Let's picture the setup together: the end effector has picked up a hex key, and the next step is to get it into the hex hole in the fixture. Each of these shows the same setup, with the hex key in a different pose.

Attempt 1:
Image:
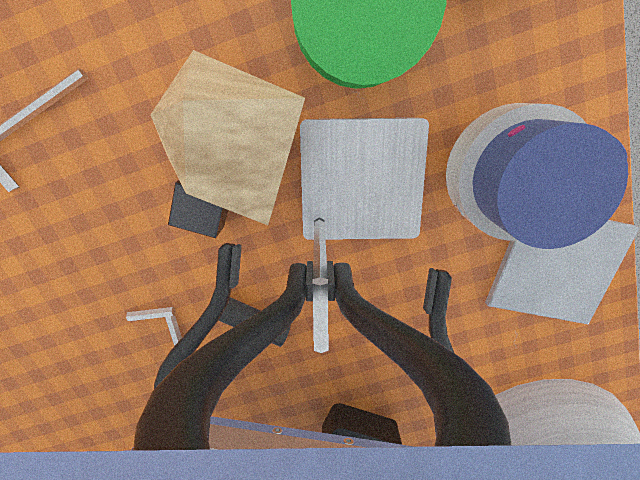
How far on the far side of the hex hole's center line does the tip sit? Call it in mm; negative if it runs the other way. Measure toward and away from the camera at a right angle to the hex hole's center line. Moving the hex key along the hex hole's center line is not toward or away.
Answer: 0.0

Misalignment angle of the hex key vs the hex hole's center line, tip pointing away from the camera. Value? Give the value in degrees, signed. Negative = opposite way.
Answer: 0.0

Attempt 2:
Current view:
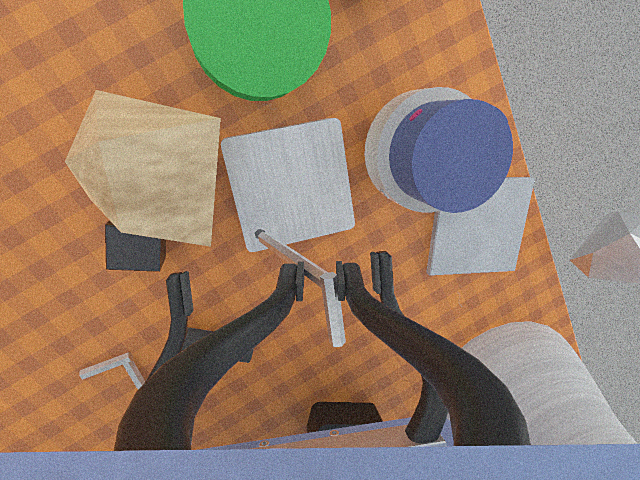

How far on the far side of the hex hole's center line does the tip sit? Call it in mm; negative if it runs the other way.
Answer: -2.0

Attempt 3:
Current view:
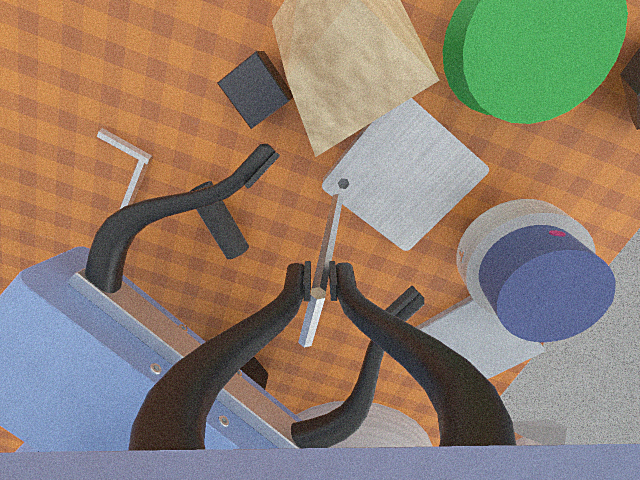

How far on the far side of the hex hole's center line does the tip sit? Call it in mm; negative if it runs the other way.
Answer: 3.6

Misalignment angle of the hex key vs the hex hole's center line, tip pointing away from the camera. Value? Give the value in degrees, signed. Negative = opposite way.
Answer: -10.2
